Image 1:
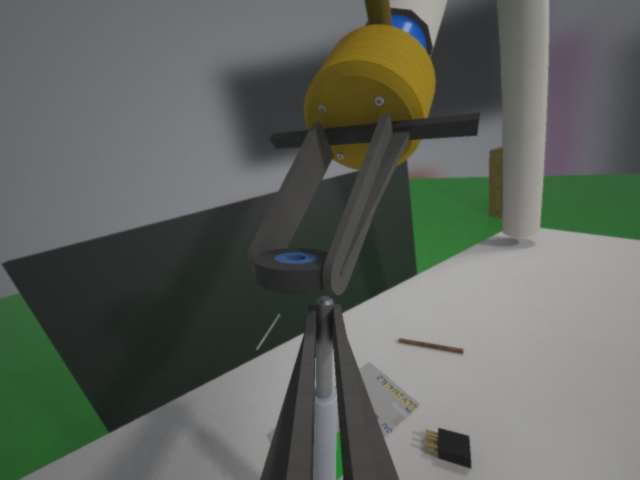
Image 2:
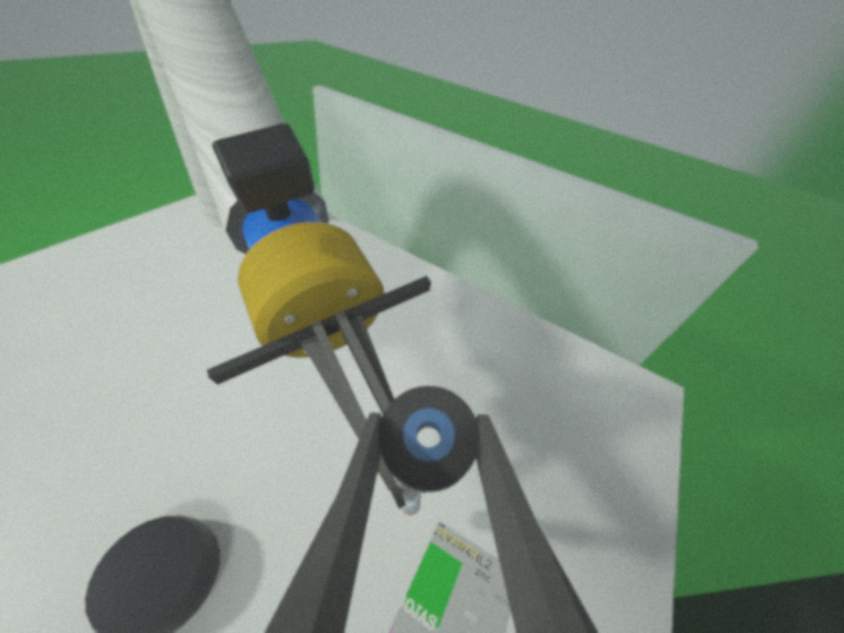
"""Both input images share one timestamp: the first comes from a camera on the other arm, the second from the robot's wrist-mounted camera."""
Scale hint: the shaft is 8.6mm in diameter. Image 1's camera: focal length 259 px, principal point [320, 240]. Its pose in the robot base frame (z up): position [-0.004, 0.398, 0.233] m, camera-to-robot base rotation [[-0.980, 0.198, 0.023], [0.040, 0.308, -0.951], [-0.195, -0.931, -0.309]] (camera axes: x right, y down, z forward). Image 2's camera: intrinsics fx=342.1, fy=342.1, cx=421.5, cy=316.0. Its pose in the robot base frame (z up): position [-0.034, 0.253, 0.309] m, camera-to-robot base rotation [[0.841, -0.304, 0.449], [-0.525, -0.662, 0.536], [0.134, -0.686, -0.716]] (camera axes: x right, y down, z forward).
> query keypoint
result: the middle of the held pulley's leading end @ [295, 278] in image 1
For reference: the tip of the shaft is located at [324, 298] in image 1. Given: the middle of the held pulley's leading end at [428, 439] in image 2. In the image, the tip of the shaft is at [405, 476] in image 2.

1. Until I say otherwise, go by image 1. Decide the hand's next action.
Shift the held pulley 1.34 cm to the right and 0.51 cm away from the viewer. Then slide it straight on.
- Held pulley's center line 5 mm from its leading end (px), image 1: [295, 267]
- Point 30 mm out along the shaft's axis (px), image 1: [324, 238]
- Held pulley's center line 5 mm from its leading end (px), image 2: [428, 436]
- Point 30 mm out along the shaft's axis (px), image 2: [403, 462]
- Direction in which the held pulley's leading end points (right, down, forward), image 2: [0.00, 0.53, 0.85]
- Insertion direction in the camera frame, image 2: [-0.01, 0.55, 0.84]
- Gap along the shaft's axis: 1.28 cm
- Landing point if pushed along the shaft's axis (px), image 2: [427, 447]
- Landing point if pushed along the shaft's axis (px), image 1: [296, 303]
